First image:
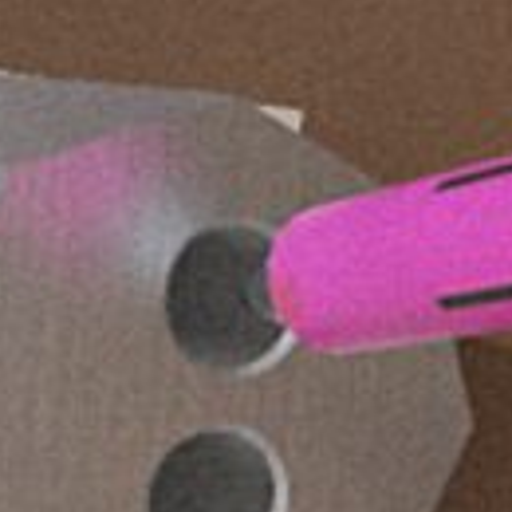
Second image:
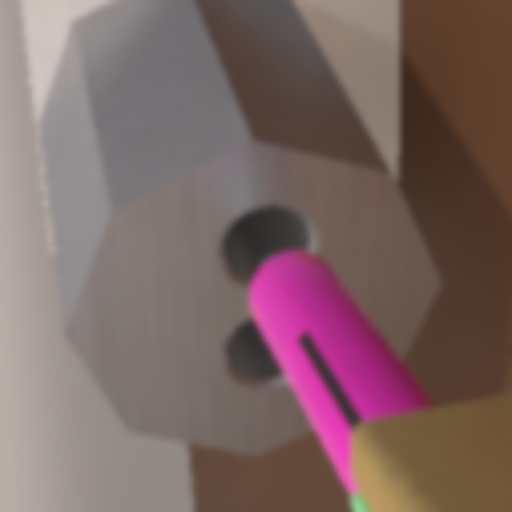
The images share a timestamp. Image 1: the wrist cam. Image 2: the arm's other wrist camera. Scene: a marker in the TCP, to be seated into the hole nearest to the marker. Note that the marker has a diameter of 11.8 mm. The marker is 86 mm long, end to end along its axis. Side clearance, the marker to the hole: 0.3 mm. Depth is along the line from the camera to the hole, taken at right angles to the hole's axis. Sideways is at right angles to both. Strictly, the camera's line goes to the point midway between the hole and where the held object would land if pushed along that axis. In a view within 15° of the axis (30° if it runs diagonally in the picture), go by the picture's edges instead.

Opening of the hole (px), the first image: (236, 298)
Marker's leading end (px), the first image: (244, 298)
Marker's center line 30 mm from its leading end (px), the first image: (438, 258)
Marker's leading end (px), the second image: (268, 254)
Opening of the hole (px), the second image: (267, 247)
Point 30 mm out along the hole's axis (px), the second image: (315, 379)
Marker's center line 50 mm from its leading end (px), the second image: (372, 415)
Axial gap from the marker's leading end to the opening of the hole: 2 mm
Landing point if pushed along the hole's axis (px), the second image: (266, 246)
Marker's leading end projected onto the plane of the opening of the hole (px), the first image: (234, 296)

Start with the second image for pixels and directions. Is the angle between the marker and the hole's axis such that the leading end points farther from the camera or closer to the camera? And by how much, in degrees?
Farther, 12°

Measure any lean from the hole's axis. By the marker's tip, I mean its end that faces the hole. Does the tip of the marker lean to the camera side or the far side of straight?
It leans to the far side, by 12°.

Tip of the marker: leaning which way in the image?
Left

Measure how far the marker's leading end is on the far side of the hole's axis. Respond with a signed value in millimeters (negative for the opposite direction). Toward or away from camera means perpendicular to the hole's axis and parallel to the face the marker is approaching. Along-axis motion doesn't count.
0

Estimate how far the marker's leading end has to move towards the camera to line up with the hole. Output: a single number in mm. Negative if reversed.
0
